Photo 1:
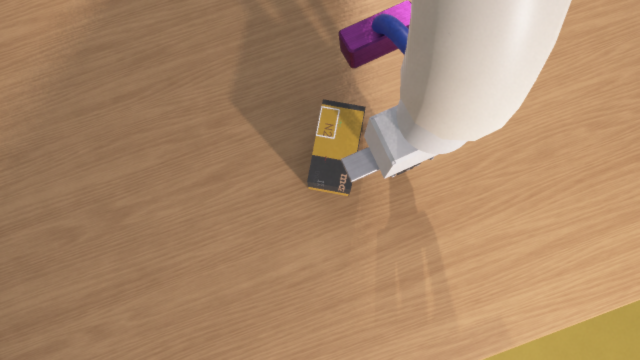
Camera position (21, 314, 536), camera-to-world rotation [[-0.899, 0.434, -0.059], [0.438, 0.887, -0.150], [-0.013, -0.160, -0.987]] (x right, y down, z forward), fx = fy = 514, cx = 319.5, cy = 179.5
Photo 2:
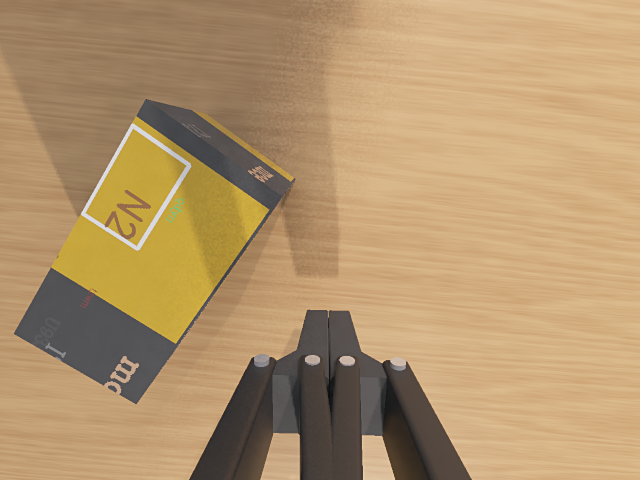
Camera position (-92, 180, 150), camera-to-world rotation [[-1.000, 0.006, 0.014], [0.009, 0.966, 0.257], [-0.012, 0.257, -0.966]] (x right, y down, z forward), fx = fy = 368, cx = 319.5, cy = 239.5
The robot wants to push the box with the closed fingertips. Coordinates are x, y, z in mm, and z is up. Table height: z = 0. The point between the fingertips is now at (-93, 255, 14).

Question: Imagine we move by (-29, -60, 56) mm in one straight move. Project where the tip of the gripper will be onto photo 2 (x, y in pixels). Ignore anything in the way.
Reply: (459, 212)

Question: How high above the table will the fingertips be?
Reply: 70 mm

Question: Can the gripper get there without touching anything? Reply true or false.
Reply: true

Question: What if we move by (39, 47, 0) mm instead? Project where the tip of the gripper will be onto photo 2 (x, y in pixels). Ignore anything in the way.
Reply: (240, 428)

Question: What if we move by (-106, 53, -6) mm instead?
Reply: (558, 430)

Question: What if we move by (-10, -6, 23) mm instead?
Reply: (357, 351)
